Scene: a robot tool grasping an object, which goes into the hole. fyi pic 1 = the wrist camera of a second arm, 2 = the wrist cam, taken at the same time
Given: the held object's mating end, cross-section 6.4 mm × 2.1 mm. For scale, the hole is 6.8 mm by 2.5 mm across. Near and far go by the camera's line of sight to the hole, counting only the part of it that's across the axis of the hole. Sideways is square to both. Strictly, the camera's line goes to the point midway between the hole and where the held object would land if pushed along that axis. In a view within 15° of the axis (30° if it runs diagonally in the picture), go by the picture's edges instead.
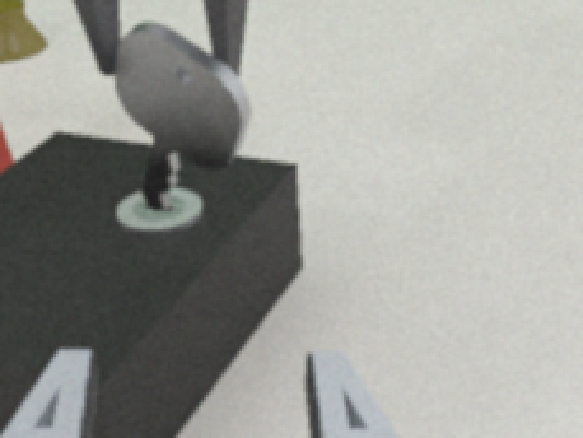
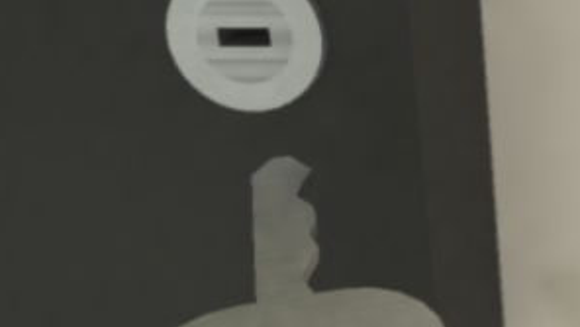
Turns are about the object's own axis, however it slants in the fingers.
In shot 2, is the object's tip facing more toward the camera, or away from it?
away
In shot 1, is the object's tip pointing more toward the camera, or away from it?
away
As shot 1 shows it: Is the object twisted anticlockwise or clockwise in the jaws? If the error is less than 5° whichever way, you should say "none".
clockwise
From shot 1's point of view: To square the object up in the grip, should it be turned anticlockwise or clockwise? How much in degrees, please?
anticlockwise, 13°
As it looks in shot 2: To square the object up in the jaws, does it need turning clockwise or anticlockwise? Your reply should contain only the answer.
anticlockwise
